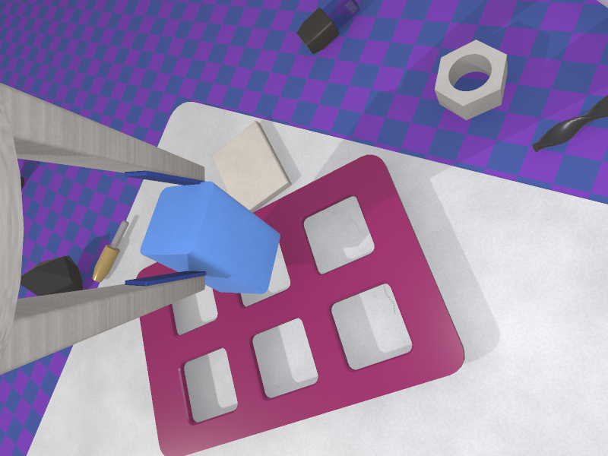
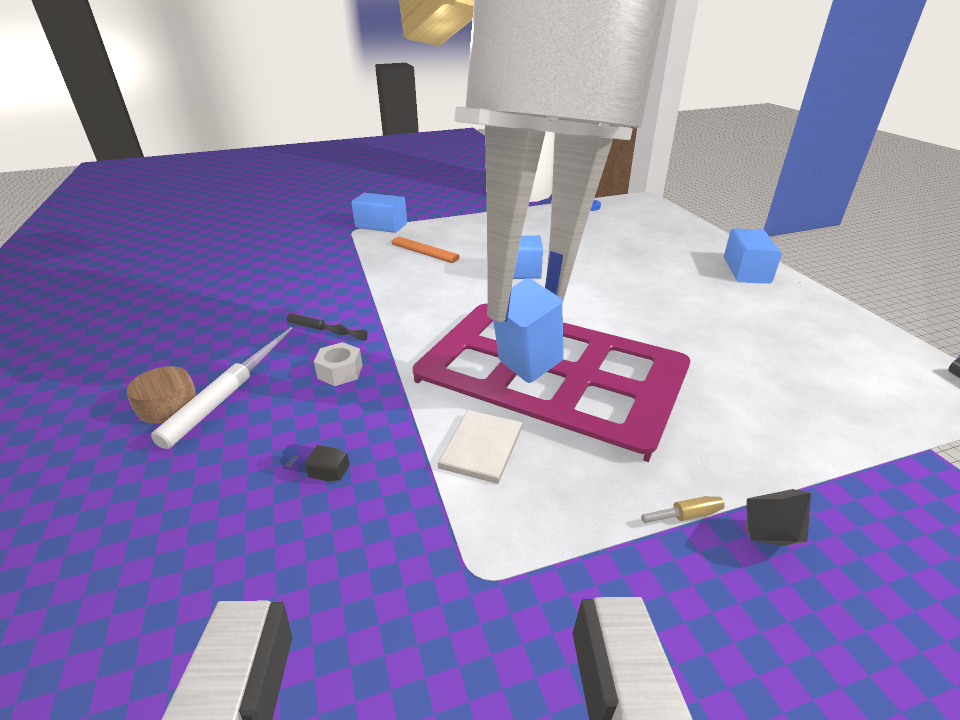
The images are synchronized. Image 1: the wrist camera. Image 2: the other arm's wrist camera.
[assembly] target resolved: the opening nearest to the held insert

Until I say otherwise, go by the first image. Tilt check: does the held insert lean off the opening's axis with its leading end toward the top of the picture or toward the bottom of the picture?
Down
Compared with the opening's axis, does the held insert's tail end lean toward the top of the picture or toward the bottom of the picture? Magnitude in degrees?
Up, 12 deg
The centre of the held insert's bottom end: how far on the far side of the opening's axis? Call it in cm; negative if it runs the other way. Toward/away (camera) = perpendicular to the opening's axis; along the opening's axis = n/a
-0.38
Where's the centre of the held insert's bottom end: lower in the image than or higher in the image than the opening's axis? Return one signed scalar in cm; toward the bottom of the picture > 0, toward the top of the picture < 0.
-0.23
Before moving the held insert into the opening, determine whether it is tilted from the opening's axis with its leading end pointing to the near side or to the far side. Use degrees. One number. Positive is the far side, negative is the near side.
-8
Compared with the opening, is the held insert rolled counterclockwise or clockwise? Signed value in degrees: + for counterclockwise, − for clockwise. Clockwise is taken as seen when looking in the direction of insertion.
-24
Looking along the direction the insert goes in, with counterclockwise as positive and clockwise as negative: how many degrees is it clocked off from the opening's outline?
-24°
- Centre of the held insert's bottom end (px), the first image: (248, 262)
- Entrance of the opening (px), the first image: (257, 269)
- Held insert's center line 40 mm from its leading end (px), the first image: (184, 223)
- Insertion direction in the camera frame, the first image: [0.44, 0.21, 0.87]
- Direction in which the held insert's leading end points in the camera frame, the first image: [0.50, 0.42, 0.76]
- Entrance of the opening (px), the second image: (536, 379)
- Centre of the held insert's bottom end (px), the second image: (531, 357)
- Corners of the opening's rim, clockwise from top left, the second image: (524, 360), (568, 373), (549, 400), (504, 386)
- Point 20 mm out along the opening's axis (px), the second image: (538, 352)
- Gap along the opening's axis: 1.45 cm
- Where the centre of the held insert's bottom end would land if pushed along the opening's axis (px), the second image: (529, 377)
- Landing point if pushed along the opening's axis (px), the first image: (265, 266)
